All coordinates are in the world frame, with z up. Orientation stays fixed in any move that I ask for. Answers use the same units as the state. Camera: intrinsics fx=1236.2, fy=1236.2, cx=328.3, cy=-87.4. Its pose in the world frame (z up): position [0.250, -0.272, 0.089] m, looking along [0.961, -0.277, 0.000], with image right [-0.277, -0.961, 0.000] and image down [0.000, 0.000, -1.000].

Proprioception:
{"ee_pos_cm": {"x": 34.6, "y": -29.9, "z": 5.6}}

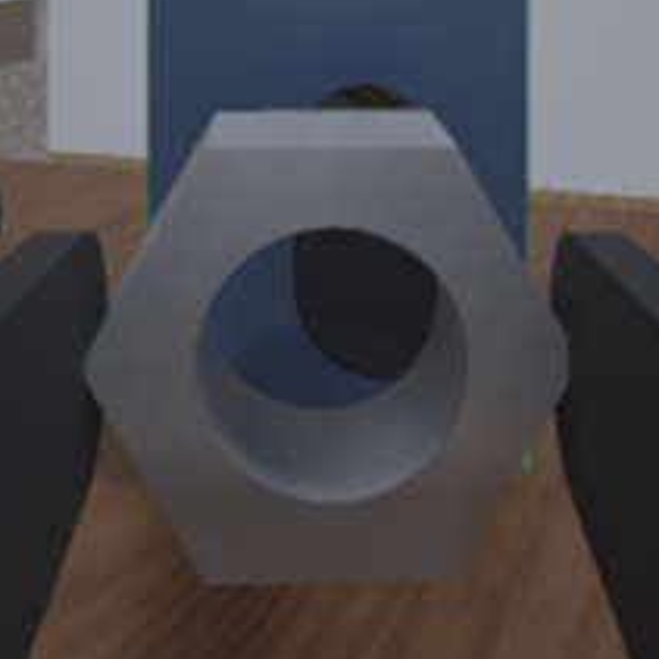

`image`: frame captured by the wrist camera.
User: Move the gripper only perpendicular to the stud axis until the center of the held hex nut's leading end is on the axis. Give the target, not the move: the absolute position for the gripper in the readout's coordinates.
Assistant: {"x": 34.4, "y": -30.6, "z": 5.3}
